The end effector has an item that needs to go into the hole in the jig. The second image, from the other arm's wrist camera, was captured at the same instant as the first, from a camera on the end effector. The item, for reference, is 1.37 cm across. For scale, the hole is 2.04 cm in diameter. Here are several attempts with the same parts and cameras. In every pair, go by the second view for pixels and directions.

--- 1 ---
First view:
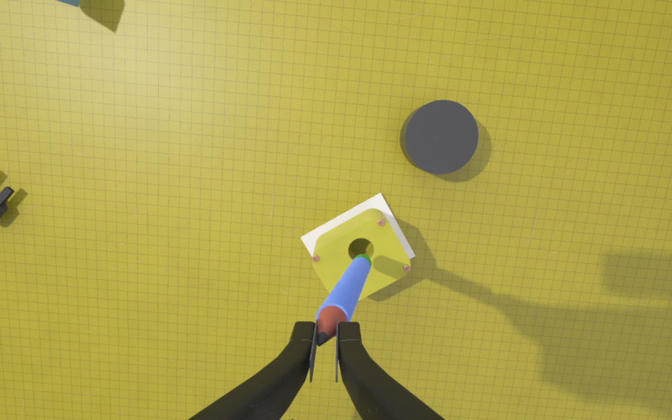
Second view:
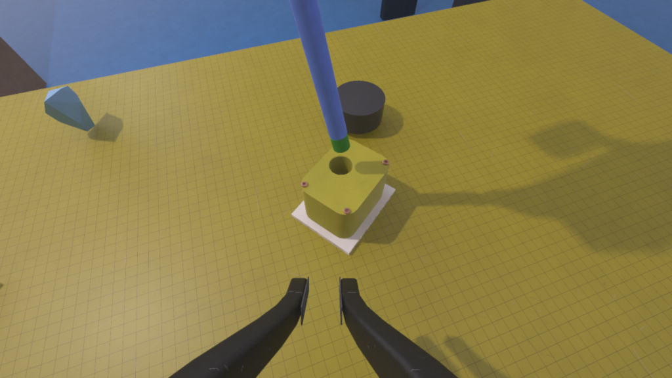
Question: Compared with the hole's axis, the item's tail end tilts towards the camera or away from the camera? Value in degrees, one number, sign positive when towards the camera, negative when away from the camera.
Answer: -2.9
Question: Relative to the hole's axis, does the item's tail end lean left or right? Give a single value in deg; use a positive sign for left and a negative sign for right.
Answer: 11.4
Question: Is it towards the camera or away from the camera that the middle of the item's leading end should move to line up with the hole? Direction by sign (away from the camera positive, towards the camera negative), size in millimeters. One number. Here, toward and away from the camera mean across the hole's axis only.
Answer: 1.9
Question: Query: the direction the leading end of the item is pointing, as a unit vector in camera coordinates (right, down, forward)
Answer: [0.20, 0.57, 0.80]
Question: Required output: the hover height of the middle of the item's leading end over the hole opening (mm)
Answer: 25.2

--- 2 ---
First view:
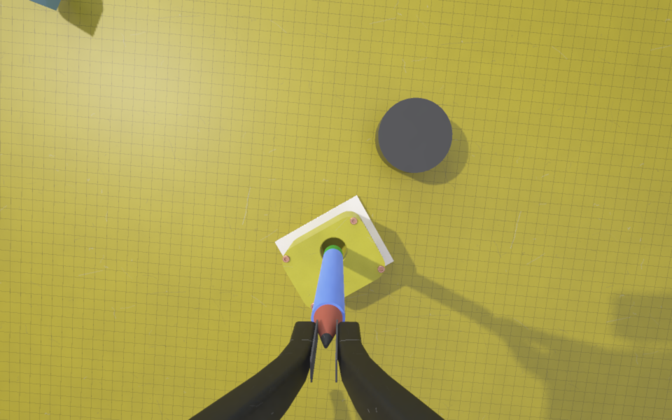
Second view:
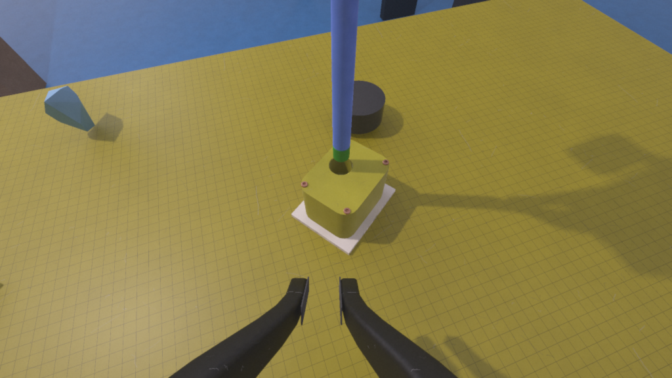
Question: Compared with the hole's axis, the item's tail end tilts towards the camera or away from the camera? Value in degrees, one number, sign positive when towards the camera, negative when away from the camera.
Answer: 0.0
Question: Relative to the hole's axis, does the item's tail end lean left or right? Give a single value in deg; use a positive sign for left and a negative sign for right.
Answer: 0.0
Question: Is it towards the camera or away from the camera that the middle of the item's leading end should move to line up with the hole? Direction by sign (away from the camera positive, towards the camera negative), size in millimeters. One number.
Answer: 0.0
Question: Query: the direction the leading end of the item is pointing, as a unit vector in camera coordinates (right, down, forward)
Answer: [0.01, 0.53, 0.85]
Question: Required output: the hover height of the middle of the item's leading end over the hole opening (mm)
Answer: 11.9

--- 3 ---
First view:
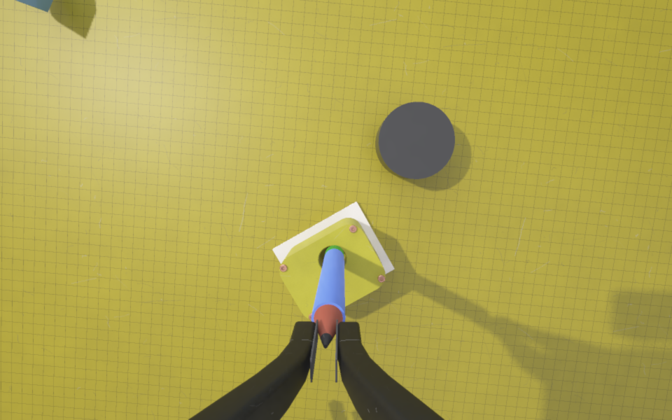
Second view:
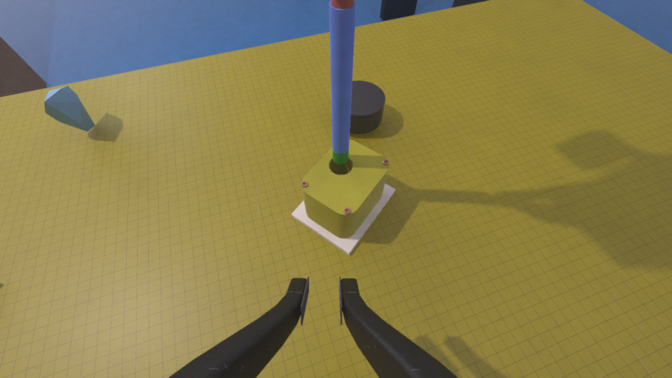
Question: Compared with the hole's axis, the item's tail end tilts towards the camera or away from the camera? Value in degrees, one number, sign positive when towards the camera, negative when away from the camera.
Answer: 0.1
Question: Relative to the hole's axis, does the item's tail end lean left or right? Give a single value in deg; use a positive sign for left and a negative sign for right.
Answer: 0.2
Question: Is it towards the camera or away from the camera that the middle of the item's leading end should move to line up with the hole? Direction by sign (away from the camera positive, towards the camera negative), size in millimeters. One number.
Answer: -5.1
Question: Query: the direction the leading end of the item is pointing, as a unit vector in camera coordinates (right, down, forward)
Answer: [0.01, 0.53, 0.85]
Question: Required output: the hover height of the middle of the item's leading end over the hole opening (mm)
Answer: 2.6

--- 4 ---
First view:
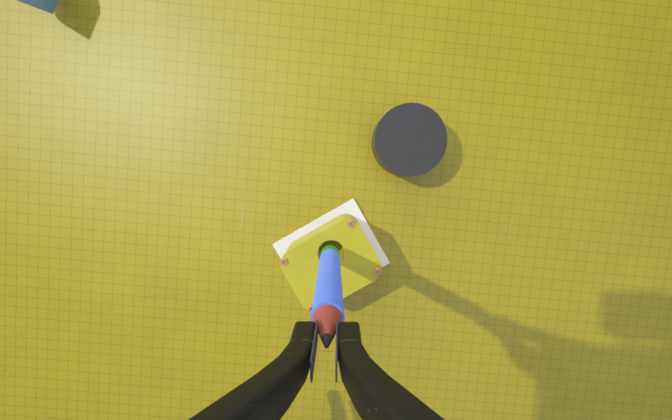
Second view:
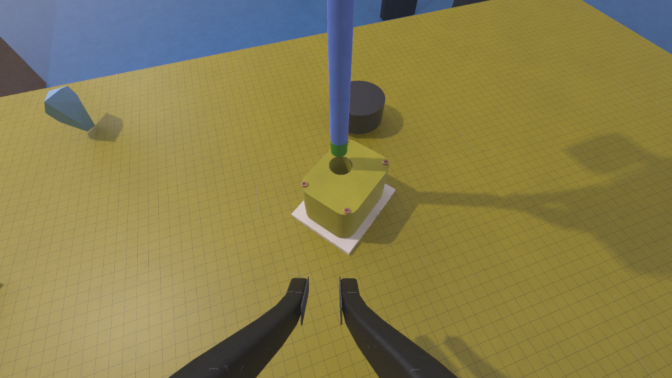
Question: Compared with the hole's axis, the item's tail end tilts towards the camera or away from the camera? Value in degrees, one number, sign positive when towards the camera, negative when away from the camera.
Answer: 0.0
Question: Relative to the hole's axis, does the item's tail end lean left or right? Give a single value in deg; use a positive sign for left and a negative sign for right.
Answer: 0.1
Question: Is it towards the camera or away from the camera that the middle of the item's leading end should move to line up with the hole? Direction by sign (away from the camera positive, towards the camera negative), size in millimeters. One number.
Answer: -2.2
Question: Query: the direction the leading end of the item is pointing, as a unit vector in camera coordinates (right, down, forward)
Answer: [0.01, 0.53, 0.85]
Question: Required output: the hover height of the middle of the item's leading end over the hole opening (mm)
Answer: 15.6
